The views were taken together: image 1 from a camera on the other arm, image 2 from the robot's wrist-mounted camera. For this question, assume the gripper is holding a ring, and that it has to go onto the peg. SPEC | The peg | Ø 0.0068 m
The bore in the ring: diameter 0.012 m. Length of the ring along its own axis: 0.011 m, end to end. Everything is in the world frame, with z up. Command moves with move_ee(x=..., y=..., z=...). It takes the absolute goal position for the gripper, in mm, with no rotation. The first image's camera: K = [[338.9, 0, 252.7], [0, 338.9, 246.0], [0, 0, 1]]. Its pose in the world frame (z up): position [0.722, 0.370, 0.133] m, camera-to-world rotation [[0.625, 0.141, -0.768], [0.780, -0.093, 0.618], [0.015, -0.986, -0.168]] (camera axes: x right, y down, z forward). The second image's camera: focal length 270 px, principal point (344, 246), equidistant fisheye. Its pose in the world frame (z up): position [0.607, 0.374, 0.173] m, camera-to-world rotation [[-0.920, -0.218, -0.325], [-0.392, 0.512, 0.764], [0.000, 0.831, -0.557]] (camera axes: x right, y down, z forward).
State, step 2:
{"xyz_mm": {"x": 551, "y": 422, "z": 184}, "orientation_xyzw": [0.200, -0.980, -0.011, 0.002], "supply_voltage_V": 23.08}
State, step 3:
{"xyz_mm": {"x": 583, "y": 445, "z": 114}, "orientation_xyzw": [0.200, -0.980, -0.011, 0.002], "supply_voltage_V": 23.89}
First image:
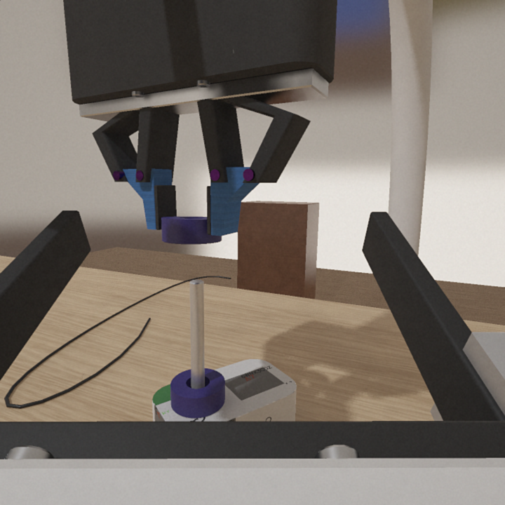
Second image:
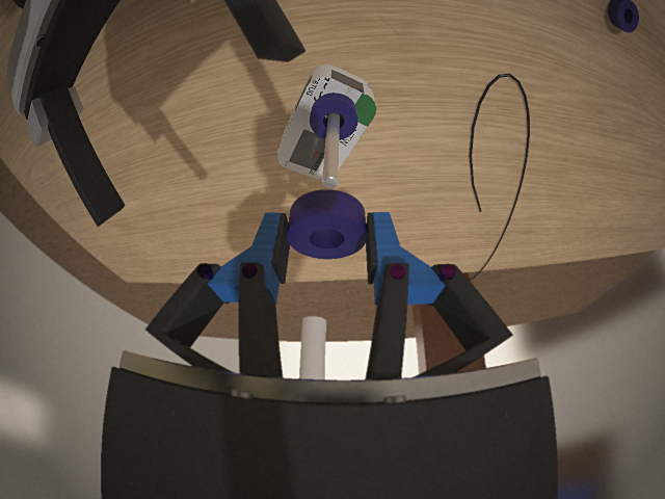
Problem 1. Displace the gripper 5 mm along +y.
move_ee(x=583, y=450, z=114)
